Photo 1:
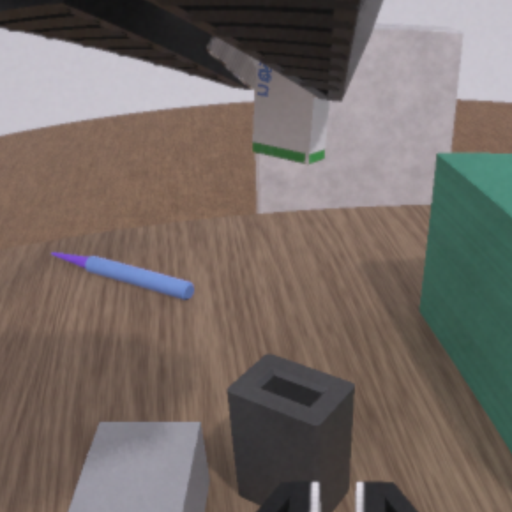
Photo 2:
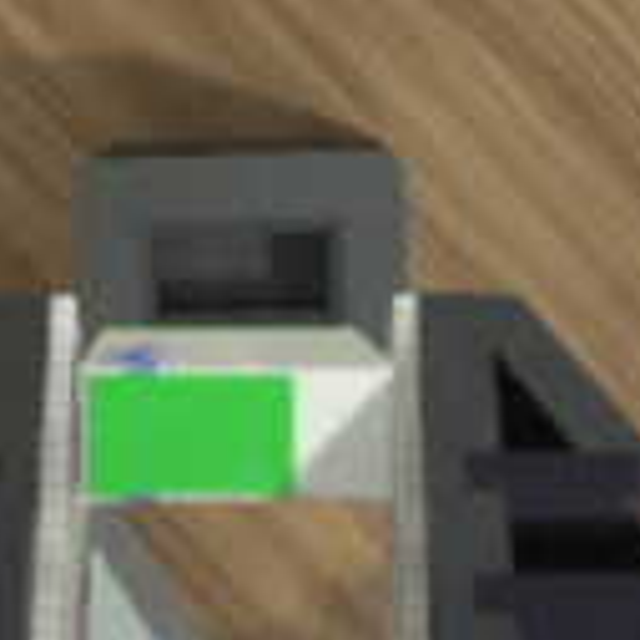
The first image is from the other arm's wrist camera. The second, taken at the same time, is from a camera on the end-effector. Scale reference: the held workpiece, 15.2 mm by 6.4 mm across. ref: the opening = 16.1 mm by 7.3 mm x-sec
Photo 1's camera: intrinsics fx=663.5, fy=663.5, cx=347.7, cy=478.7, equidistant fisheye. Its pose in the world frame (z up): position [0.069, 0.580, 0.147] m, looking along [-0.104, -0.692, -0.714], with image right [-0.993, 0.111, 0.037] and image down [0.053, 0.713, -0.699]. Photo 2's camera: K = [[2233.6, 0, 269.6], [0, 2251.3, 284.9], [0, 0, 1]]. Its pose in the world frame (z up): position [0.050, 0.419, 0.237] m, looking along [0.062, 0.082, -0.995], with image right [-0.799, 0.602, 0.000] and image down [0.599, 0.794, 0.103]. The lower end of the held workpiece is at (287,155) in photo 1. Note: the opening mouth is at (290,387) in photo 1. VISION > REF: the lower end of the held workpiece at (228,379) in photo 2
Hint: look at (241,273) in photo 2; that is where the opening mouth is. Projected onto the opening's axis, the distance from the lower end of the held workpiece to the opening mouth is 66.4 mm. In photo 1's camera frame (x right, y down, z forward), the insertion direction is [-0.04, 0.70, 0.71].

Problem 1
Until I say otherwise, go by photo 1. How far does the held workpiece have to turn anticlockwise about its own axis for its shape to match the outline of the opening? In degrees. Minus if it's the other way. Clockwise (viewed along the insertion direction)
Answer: +1.8
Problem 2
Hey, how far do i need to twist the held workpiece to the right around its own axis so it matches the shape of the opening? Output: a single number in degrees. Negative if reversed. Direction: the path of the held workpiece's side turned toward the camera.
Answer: +1.8
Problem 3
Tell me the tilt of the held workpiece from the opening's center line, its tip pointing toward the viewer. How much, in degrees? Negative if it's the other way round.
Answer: +1.7
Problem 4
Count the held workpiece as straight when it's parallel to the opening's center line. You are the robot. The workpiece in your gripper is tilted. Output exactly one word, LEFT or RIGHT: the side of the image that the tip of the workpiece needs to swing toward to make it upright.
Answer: RIGHT
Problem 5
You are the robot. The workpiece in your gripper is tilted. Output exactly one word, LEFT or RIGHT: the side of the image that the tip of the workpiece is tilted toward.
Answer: LEFT
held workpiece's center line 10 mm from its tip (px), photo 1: (290,113)
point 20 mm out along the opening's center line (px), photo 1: (289,326)
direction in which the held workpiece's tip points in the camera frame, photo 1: [-0.10, 0.72, 0.69]
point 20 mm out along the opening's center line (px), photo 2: (238,297)
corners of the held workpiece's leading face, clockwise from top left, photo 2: (104,327), (351,326), (351,430), (105,431)
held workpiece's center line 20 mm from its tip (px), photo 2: (234,411)
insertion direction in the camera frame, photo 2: [0.00, -0.10, 0.99]
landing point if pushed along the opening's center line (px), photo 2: (241,273)
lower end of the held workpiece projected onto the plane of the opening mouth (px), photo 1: (290,387)
